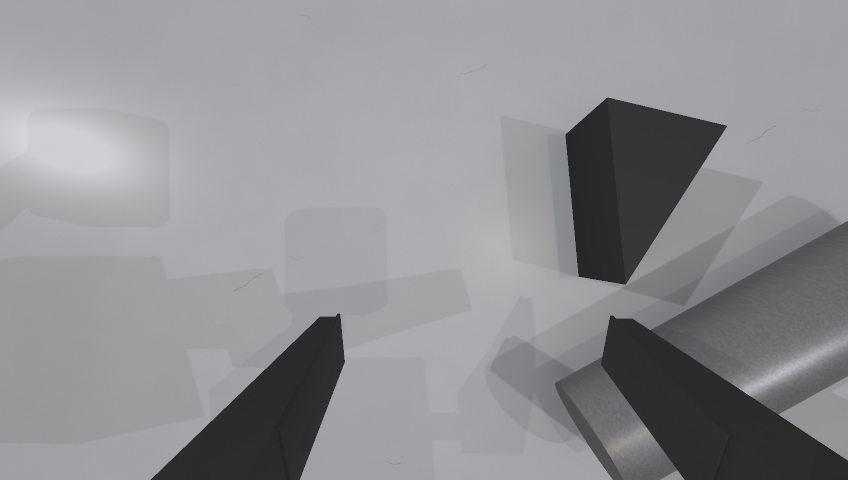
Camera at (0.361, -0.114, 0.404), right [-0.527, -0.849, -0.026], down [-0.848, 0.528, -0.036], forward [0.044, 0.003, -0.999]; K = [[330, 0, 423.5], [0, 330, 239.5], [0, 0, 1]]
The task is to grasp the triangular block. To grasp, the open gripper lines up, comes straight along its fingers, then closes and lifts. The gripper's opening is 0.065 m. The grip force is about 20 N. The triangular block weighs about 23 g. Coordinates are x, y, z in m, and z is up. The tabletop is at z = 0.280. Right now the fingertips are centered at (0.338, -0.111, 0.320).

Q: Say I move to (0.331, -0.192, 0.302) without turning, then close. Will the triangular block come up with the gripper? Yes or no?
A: Yes
